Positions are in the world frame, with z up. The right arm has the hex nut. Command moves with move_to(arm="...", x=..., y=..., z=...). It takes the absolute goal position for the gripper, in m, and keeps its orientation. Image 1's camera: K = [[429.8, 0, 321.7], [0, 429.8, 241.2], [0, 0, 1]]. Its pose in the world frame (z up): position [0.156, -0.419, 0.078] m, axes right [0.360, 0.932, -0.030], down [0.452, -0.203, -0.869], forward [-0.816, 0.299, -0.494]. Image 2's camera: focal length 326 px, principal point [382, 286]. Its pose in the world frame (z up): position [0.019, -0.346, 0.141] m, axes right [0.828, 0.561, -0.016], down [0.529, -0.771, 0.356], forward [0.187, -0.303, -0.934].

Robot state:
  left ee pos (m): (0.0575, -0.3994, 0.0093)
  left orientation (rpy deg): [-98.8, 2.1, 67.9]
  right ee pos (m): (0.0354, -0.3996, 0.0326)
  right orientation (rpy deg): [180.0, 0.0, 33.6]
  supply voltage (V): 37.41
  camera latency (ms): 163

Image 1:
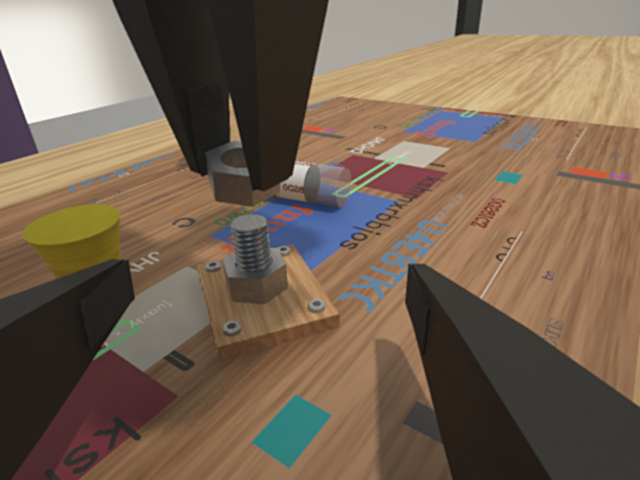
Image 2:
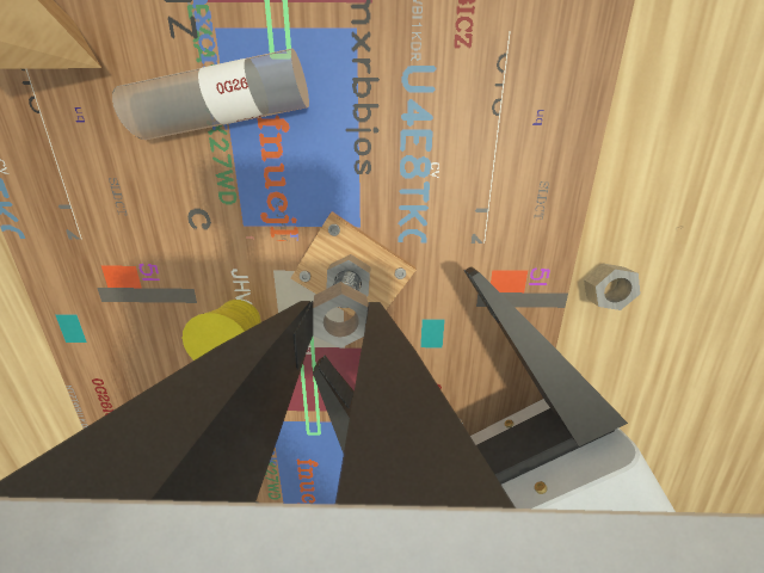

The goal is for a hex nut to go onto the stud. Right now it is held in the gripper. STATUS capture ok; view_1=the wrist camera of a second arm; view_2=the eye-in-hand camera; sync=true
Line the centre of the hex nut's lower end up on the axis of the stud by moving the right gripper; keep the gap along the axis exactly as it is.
move_to(arm="right", x=0.0353, y=-0.3996, z=0.0326)
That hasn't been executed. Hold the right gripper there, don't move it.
move_to(arm="right", x=0.0354, y=-0.3996, z=0.0326)
